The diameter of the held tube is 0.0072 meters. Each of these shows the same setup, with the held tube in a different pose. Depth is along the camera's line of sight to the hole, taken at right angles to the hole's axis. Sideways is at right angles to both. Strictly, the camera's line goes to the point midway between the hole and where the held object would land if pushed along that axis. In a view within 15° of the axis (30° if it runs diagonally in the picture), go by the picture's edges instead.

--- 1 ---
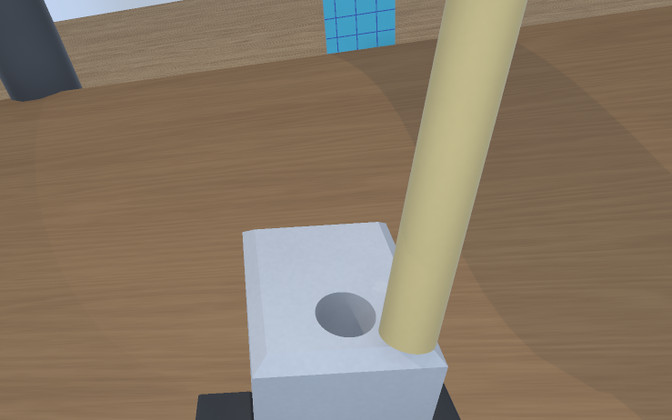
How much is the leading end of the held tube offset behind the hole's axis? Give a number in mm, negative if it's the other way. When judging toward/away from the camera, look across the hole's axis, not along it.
-2.5
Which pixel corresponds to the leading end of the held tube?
[407, 335]
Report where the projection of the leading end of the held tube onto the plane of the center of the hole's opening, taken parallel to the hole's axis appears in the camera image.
[406, 340]
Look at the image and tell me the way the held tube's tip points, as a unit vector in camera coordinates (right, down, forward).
[-0.05, 0.91, 0.41]
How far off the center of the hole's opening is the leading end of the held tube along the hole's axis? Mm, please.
1.0 mm

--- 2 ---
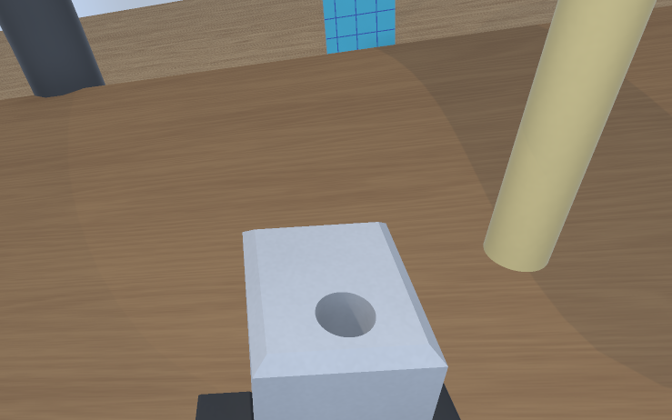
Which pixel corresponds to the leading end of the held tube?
[515, 251]
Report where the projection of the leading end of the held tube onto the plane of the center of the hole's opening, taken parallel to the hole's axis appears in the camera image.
[492, 314]
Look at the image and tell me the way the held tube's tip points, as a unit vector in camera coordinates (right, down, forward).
[0.05, 0.81, 0.59]
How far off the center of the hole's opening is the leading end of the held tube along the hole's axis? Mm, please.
11.3 mm
